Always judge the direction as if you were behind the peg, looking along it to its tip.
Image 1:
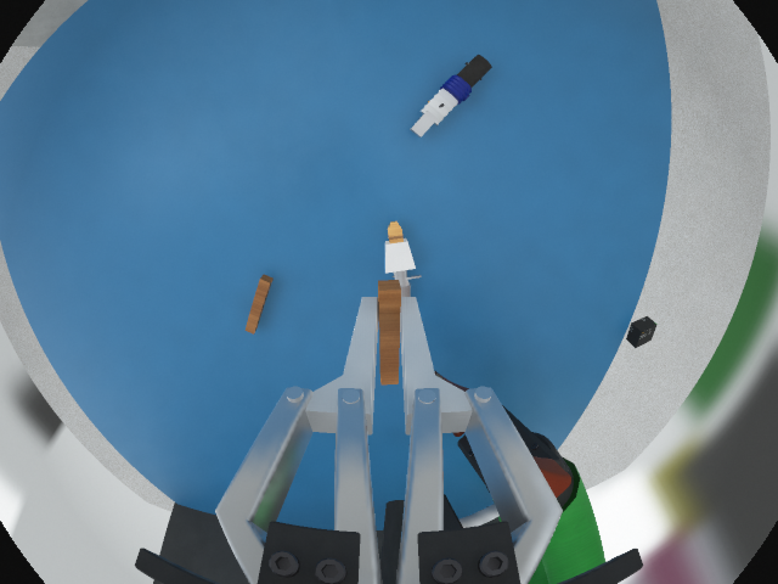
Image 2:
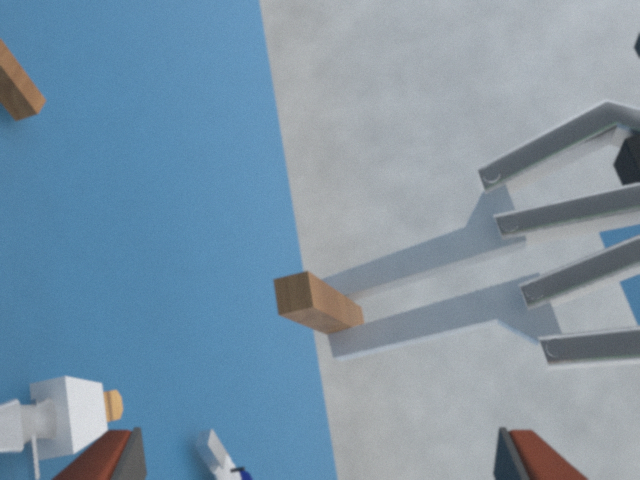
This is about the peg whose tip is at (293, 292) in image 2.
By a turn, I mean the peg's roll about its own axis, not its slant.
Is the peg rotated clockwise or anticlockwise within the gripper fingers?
anticlockwise
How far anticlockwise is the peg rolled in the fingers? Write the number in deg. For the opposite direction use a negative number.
4
